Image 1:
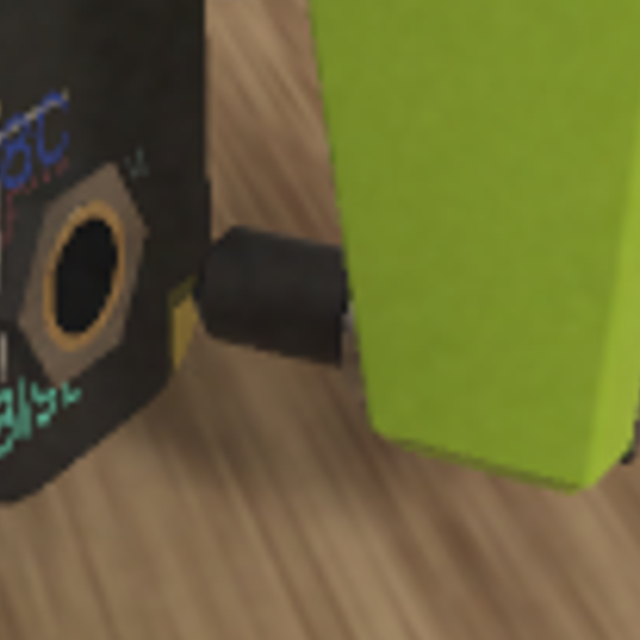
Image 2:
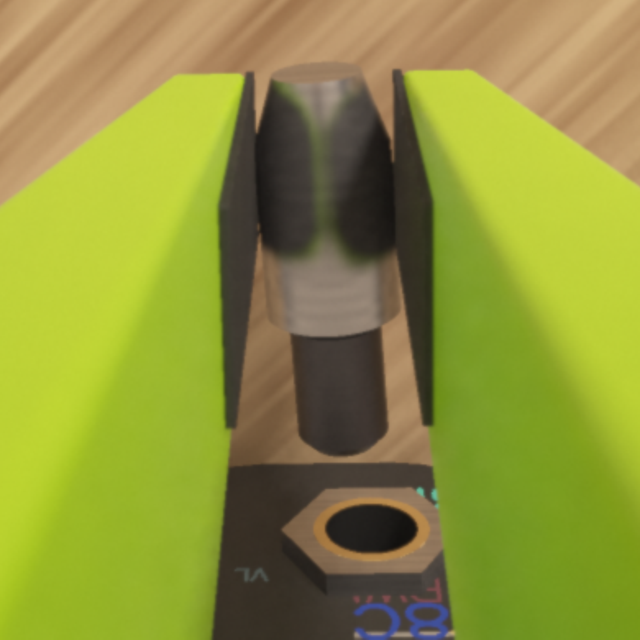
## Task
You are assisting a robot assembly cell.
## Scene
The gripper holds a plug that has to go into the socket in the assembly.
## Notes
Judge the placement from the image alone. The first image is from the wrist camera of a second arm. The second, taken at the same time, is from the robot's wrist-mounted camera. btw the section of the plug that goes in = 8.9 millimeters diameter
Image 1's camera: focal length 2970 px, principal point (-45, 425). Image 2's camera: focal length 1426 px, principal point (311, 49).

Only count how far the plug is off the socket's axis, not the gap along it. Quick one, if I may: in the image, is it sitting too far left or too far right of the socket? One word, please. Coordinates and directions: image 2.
left
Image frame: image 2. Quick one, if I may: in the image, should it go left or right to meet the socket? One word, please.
right
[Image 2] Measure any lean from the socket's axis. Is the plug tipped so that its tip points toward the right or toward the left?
Its tip points toward the right.
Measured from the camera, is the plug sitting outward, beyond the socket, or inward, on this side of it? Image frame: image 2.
Inward
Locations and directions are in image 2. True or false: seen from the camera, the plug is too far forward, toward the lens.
True
